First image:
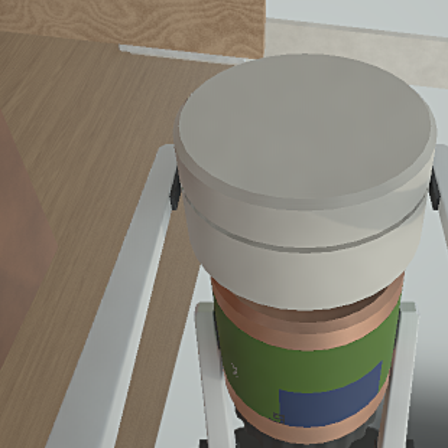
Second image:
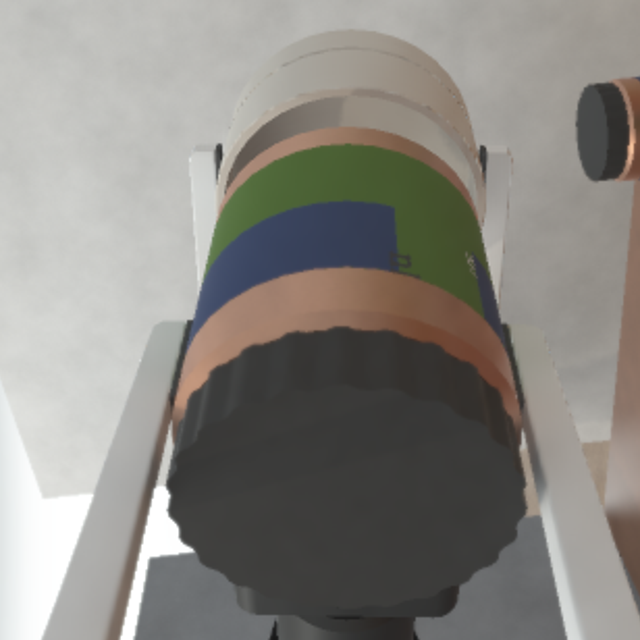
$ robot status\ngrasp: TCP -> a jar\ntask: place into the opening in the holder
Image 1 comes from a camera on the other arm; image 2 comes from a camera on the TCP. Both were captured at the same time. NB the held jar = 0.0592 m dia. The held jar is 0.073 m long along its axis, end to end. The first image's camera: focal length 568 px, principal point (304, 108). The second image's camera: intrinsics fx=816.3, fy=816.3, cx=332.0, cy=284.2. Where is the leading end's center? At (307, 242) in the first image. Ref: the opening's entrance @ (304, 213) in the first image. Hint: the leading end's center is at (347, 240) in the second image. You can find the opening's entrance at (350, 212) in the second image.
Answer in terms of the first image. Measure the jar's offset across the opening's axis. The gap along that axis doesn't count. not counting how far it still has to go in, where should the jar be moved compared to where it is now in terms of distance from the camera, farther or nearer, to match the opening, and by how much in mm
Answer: nearer, 1.5 mm
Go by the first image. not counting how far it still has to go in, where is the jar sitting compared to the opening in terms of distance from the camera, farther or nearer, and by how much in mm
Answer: farther, 1.5 mm
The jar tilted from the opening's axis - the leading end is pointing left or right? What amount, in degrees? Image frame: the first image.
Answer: 0°
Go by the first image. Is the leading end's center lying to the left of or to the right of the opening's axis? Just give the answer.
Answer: Right
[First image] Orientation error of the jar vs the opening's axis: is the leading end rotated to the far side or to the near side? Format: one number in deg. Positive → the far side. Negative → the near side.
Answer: 0
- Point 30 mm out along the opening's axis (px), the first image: (304, 282)
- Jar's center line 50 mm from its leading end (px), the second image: (346, 402)
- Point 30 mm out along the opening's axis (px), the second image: (350, 290)
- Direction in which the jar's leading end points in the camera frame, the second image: [0.02, -0.62, 0.78]
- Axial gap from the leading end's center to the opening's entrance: 13.7 mm
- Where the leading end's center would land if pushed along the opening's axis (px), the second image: (347, 207)
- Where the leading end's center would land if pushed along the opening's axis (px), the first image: (307, 209)
